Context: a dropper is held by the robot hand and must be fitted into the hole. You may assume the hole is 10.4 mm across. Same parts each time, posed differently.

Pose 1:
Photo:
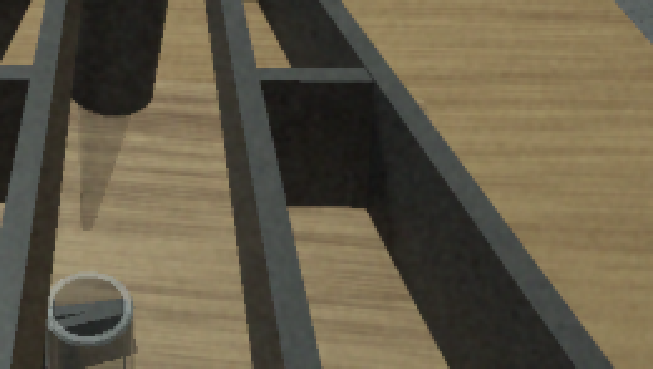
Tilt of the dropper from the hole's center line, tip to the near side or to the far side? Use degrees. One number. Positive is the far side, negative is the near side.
-3.6

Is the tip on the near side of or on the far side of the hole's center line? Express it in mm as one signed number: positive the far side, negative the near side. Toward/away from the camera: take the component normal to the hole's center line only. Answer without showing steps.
2.0

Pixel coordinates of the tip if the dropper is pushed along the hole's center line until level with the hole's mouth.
[88, 294]

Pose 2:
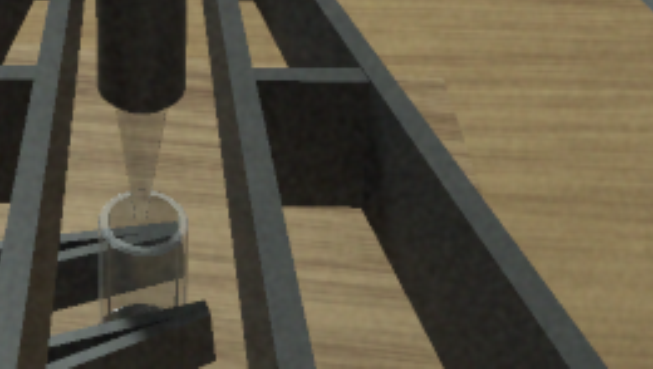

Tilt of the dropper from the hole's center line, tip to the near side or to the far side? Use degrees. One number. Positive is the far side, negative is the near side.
0.0

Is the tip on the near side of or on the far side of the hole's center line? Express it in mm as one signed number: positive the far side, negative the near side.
0.2

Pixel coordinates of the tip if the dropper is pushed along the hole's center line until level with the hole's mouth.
[140, 218]

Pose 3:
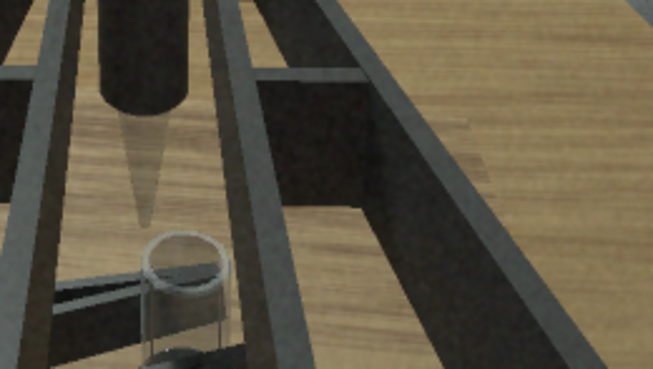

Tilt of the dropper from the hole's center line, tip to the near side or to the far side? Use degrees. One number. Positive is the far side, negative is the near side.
0.7

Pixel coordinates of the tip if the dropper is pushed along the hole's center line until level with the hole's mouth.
[145, 259]

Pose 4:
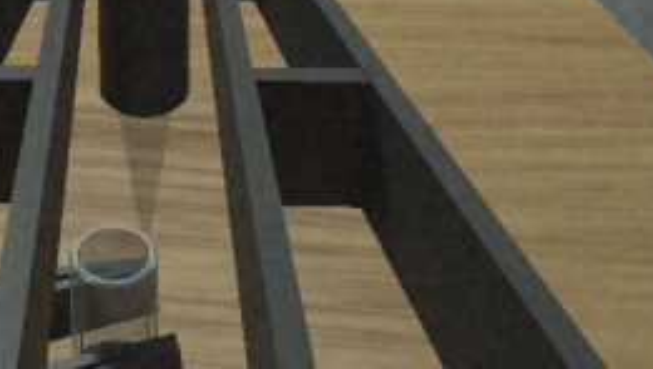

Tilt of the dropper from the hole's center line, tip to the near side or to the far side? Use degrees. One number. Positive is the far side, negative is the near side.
0.2

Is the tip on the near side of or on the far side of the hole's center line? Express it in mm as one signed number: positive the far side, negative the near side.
-2.6

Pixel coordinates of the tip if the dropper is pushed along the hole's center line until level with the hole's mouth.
[145, 265]

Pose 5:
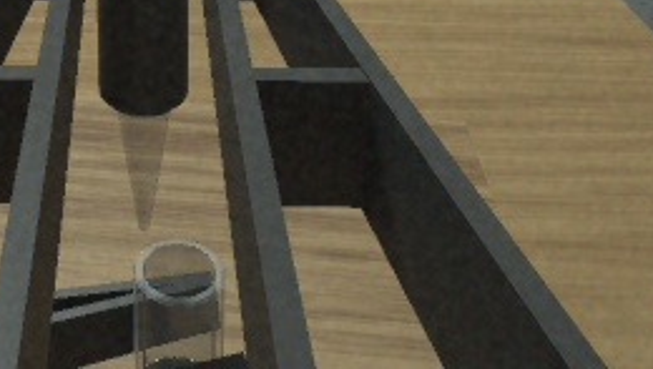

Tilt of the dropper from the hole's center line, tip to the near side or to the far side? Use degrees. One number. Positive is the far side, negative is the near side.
0.3

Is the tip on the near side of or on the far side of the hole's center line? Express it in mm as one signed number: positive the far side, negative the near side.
0.9

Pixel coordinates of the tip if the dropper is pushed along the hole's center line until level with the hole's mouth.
[144, 264]
